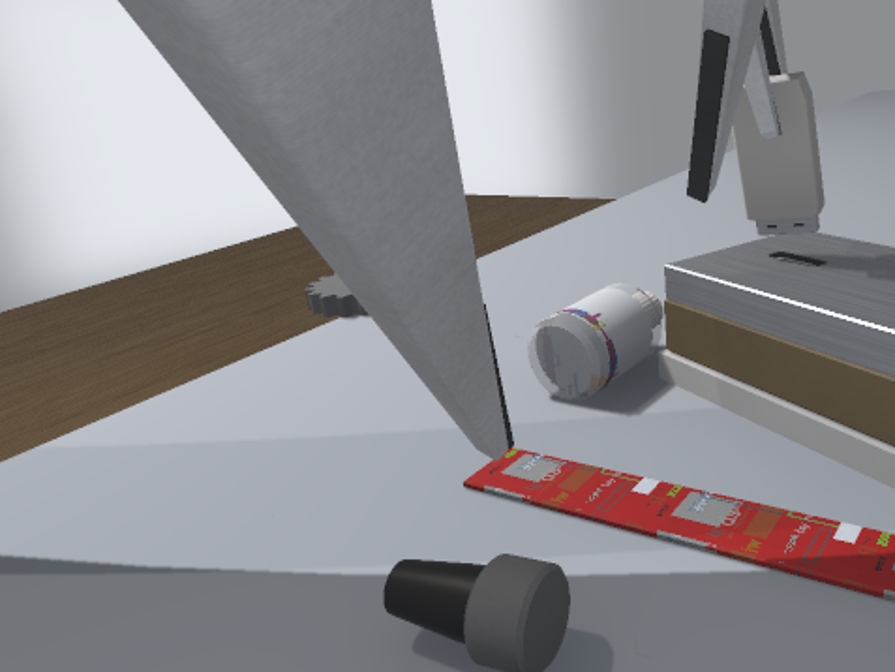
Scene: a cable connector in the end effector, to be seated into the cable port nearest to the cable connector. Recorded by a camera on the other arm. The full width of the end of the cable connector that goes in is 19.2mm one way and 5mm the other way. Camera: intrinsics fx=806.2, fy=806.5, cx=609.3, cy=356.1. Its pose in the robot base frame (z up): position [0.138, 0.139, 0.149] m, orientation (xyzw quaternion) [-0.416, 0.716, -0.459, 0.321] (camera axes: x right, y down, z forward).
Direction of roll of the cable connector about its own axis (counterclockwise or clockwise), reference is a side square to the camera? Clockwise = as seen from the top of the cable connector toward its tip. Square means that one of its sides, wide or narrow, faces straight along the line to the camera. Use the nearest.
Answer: Clockwise
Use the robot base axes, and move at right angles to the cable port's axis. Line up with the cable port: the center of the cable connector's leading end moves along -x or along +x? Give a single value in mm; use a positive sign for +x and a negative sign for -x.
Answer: -3
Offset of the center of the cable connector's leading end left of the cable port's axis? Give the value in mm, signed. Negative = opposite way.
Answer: 3
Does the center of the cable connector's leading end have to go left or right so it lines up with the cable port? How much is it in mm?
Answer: Right, 3 mm
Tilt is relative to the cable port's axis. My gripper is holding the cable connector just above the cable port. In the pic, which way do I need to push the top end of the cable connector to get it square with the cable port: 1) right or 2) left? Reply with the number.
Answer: 1
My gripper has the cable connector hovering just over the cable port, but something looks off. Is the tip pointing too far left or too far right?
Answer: Too far right.
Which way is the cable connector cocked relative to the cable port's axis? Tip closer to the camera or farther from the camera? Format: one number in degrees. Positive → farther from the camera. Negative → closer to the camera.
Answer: 8.9
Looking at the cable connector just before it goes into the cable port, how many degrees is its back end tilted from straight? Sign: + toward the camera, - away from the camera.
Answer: +8.9°
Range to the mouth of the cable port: 26.1 cm
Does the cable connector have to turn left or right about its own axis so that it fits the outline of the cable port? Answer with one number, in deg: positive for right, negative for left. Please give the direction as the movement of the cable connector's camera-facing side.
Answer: -30.6
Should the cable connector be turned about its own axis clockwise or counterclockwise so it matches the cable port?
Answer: Clockwise
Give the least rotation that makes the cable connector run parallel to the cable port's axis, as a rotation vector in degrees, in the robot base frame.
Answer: [11, 2, 0]
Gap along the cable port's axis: 8 mm
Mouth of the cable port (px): x=796, y=258
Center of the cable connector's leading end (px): x=788, y=231
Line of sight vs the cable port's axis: 74.4°
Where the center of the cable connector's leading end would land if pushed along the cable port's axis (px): x=788, y=257
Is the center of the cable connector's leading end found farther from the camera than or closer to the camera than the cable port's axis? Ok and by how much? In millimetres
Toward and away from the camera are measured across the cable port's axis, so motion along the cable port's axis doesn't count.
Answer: Farther, 2 mm
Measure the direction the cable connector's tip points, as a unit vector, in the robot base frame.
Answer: [0.04, -0.20, -0.98]
